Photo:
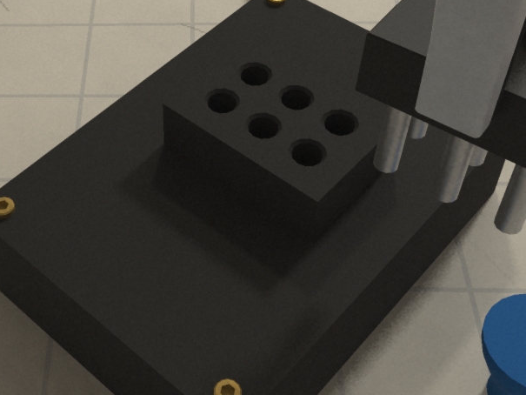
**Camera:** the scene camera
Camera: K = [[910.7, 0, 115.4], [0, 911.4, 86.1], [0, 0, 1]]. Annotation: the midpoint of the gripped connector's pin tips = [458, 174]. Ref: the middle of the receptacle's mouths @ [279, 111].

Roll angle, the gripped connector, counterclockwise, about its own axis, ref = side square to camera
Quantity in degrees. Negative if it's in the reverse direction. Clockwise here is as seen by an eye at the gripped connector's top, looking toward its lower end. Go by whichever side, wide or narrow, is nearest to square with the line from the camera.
-12

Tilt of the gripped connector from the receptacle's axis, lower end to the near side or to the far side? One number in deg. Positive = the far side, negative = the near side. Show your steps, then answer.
Lower end at [458, 174]
10 mm back along its center line: [470, 137]
If it were straight, that would be at [469, 139]
The difference has a component of 2.5 px to the far side
At about 3.89 px/mm, that's 2.5 / 3.89 = 0.6 mm
Its top leans asin(0.6 / 10) = 3° that way, so its lower end points to the near side
So: -3

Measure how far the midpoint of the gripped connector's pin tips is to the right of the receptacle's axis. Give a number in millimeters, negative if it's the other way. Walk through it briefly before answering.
Lower end at [458, 174], receptacle at [279, 111]
Gap along the axis ≈ 13.1 mm
Pushed straight in, it lands at [445, 217]
Its miss has a component of 181.0 px right
Scale that way ≈ 4.87 px/mm
Offset = 181.0 / 4.87 = 37.2 mm
So: 37.2

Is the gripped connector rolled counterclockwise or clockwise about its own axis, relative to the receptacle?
Counterclockwise

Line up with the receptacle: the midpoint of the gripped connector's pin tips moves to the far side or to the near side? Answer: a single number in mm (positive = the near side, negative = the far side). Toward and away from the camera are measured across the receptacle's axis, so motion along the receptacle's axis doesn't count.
-21.1

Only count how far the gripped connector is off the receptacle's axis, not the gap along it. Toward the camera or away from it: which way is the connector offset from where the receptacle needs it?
Toward
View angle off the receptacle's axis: 45°
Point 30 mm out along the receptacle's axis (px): [289, 7]
